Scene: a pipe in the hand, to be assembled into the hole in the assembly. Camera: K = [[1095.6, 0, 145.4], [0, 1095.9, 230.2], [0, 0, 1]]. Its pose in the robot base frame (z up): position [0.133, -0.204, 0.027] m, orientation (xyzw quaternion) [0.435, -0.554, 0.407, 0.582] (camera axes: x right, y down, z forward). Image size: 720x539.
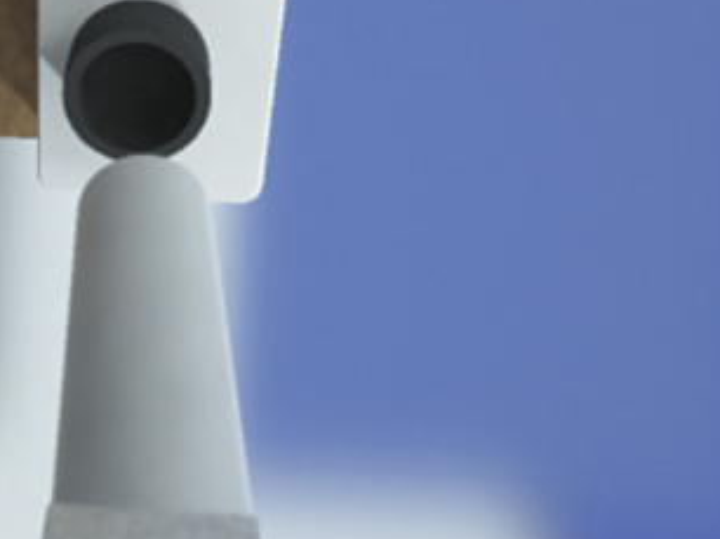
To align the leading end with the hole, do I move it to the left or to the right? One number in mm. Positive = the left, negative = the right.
2
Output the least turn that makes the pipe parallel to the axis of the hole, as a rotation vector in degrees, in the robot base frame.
[-2, 0, 3]
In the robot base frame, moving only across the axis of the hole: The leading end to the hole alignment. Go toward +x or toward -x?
+x
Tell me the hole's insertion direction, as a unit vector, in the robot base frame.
[0.25, -0.97, 0.00]
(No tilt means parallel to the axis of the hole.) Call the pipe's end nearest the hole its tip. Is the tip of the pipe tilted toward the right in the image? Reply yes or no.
no
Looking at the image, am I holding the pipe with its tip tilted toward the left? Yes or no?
Yes
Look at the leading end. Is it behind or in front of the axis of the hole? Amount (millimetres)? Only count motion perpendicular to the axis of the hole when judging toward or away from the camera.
behind, 6 mm
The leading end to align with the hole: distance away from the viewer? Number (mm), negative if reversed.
-6
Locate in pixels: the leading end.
(143, 215)
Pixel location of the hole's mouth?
(136, 98)
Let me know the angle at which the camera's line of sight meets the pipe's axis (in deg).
28°
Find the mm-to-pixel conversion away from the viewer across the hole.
4.9
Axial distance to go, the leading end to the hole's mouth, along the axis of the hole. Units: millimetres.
32 mm
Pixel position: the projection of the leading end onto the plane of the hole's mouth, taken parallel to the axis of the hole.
(147, 128)
